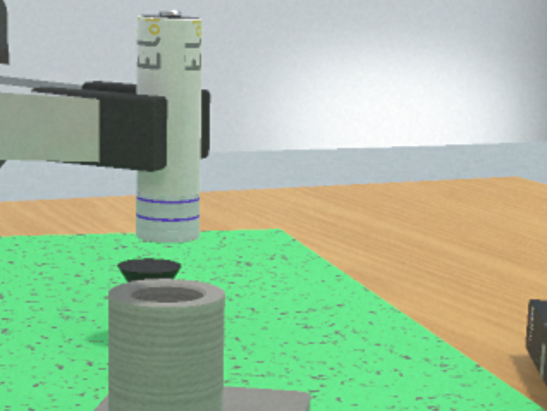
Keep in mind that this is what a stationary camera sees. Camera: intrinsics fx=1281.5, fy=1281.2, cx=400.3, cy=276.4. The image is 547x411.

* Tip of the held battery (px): (167, 237)
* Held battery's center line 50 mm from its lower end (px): (170, 16)
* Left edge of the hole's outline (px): (130, 292)
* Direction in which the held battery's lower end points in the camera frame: [-0.05, 0.97, 0.23]
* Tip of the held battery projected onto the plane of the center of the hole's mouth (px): (167, 292)
